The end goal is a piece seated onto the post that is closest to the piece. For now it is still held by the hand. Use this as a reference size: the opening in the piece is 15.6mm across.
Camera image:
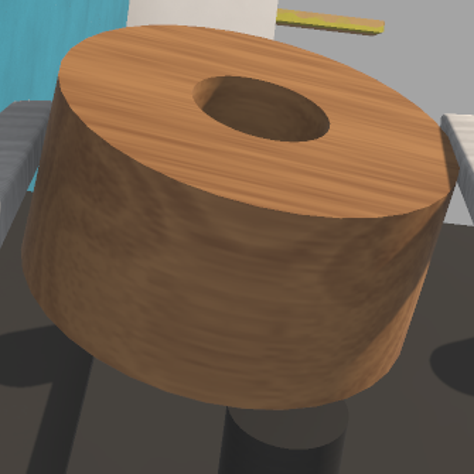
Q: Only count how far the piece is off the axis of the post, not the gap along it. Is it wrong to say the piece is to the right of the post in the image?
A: Yes
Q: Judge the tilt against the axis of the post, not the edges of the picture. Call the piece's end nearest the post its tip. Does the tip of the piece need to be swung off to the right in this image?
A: Yes.
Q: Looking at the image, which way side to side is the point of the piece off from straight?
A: Left
